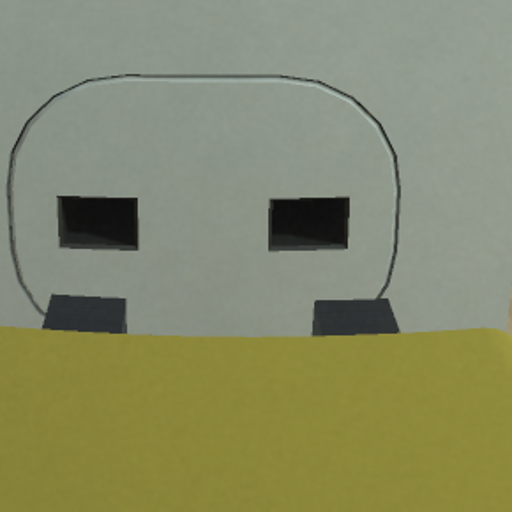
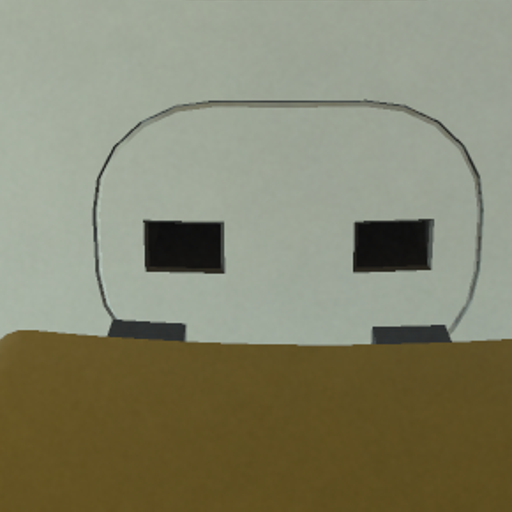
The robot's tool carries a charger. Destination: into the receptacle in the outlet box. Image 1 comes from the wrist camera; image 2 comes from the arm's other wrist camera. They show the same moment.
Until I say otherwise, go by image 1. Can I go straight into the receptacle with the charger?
No. Swing the charger's tail end 3 degrees nearer to the camera, pivoting on its tip. Shift the charger 1 mm to the left. Then guide it straight in.
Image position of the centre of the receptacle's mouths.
[203, 225]
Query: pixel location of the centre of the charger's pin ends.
[219, 317]
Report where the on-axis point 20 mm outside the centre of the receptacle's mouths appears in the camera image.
[202, 316]
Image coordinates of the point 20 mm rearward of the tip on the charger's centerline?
[225, 465]
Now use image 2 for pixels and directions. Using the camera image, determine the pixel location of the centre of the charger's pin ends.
[278, 344]
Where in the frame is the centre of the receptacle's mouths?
[289, 248]
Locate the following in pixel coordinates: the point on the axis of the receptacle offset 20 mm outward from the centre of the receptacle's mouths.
[295, 342]
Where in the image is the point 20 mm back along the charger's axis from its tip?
[282, 475]
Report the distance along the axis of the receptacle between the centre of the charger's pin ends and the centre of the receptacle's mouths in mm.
20 mm
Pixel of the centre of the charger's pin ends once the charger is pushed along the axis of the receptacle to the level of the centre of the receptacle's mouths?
[275, 248]
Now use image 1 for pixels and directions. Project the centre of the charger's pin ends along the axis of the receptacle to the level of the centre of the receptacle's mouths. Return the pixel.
[217, 225]
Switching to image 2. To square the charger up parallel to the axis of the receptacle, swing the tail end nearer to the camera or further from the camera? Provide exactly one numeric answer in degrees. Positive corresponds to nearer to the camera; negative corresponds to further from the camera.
-3
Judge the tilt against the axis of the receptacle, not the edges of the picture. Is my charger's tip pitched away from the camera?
Yes.
